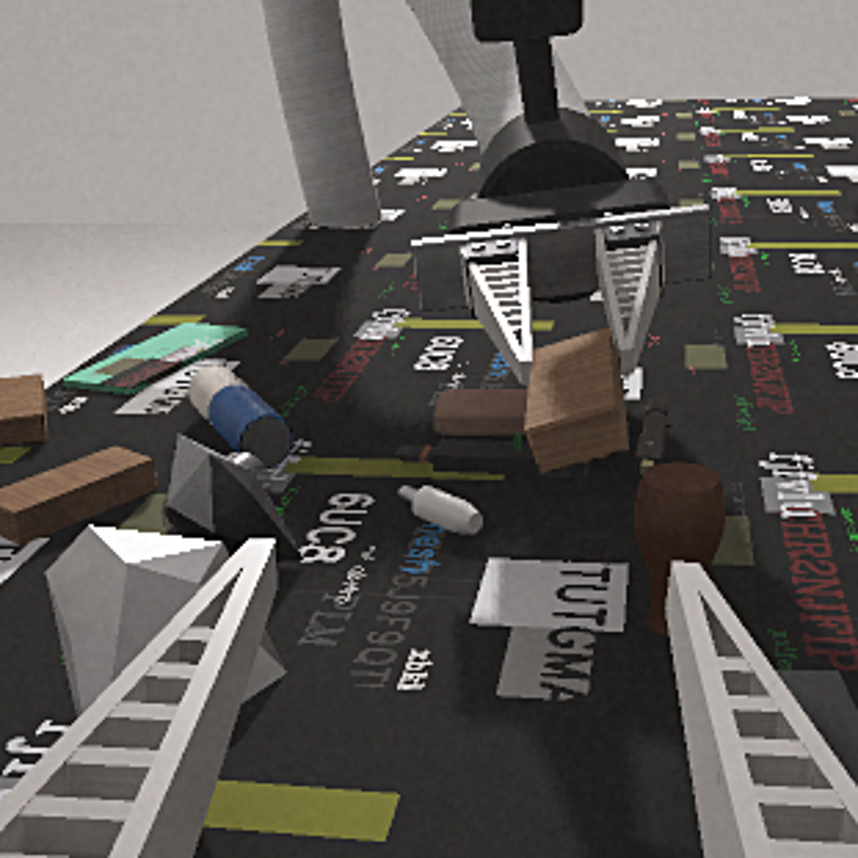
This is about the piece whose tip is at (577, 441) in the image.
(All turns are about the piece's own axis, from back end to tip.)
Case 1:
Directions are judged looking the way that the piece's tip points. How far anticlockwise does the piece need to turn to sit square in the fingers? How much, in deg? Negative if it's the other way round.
12
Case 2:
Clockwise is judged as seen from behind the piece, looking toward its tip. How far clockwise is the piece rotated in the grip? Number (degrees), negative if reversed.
12
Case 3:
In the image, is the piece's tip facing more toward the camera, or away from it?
toward
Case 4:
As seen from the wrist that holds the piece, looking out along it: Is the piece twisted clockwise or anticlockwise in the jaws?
clockwise
